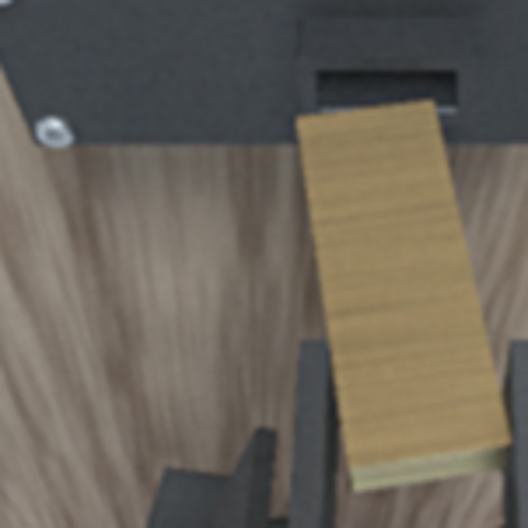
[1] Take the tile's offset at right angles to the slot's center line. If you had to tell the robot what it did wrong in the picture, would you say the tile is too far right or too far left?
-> I'd say it's too far left.
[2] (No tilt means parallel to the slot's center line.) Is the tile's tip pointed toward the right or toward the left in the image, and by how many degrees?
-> Toward the left, 9.5°
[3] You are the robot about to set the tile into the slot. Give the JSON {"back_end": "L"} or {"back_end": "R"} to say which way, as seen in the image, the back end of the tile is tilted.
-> {"back_end": "R"}
